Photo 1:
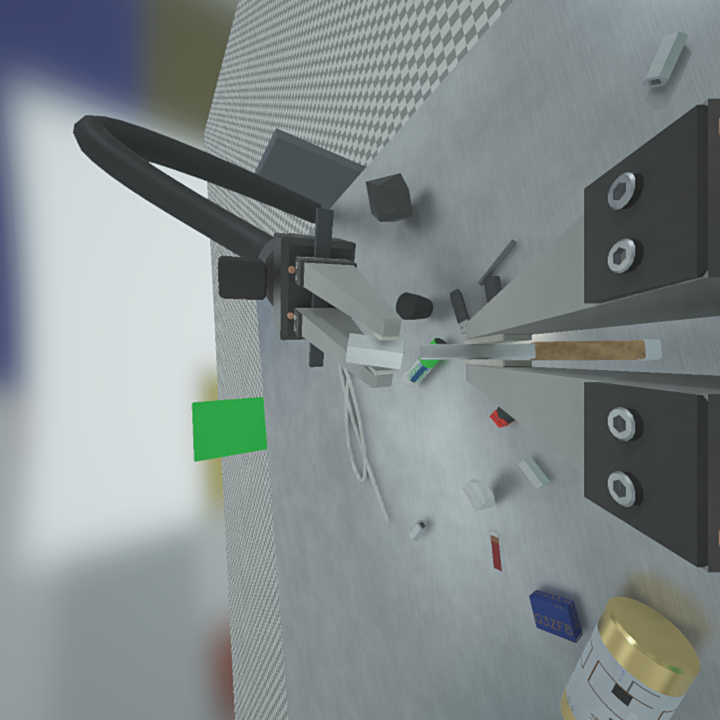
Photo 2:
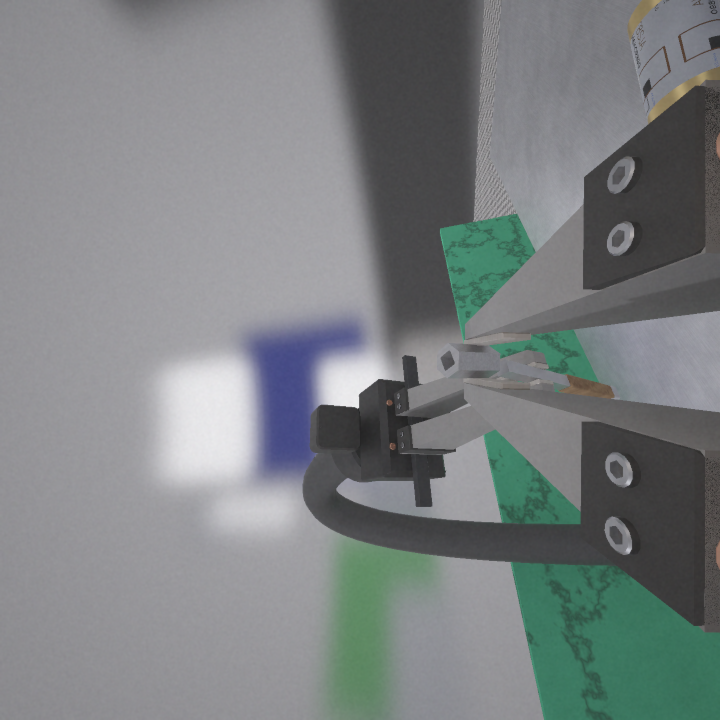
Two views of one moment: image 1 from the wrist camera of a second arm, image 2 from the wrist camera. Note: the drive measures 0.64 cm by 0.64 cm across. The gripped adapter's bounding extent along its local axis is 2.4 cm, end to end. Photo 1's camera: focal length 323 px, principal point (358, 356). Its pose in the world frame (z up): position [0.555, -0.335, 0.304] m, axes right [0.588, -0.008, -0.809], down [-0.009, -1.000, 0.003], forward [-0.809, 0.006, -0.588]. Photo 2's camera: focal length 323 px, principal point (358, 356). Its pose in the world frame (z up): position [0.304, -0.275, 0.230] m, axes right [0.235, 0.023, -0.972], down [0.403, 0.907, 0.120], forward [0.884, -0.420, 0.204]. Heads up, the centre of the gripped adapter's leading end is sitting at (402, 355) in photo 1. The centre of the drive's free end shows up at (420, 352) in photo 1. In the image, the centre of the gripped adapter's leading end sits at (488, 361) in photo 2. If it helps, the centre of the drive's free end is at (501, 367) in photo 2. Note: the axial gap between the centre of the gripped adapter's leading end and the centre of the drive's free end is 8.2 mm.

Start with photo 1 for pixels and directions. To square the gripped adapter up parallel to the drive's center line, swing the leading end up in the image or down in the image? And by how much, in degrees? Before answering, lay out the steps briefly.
Leading end at (402, 355)
20 mm back along its center line: (358, 350)
If it were straight, that would be at (358, 356)
The difference has a component of 6.2 px up in the image
At about 2.19 px/mm, that's 6.2 / 2.19 = 2.8 mm
Its rear end leans asin(2.8 / 20) = 8° that way, so its leading end points down in the image
=> Up, 8 degrees
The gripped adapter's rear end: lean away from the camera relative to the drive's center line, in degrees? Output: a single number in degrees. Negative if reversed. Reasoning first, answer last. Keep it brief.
If it were straight, the gripped adapter would be seen about 89° from end-on
It's seen about 85° from end-on
Its rear end leans 89 - 85 = 4° toward the camera, so its leading end points away from the camera
=> -4
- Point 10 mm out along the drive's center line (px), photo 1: (398, 352)
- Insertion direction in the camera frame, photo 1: [0.99, -0.01, -0.11]
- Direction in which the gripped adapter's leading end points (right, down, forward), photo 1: [0.99, 0.13, -0.05]
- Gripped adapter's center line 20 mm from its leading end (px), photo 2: (455, 360)
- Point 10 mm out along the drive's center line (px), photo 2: (486, 364)
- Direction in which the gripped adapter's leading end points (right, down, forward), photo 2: [0.89, 0.03, 0.45]
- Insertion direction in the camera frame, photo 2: [0.88, 0.18, 0.44]
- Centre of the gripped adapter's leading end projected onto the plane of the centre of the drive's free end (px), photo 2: (500, 365)
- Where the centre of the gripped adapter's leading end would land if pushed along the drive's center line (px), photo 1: (420, 355)
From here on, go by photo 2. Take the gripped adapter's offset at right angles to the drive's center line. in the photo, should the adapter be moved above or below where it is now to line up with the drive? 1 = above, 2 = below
2
